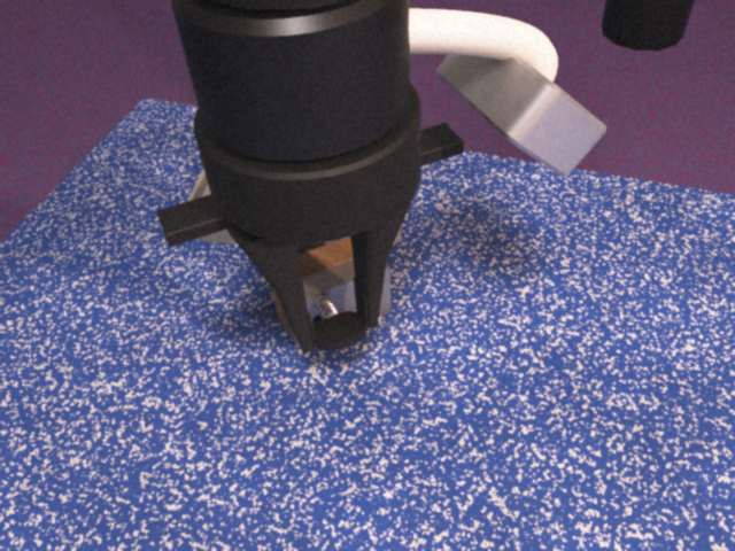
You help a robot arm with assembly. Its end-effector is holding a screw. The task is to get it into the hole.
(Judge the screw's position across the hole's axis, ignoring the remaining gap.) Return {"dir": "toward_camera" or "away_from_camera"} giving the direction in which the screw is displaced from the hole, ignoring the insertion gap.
{"dir": "toward_camera"}
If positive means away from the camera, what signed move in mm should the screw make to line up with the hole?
+12.5 mm
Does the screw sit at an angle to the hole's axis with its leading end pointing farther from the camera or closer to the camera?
farther
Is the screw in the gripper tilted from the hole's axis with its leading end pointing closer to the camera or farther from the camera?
farther
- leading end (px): (321, 302)
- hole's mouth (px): (321, 319)
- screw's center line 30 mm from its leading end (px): (345, 341)
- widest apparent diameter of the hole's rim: 18 px
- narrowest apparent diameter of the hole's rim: 11 px
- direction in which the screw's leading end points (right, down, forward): [-0.40, -0.54, 0.74]
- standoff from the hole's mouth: 0.7 mm
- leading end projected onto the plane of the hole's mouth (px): (321, 301)
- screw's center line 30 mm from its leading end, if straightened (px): (346, 348)
